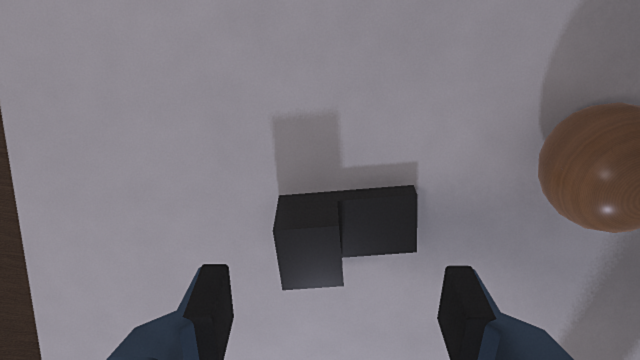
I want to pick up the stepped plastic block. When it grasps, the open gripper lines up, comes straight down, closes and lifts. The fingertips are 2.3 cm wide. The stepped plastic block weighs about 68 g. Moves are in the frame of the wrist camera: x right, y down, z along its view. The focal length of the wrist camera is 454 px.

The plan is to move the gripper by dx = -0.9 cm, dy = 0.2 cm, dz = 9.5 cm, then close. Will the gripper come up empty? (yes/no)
no
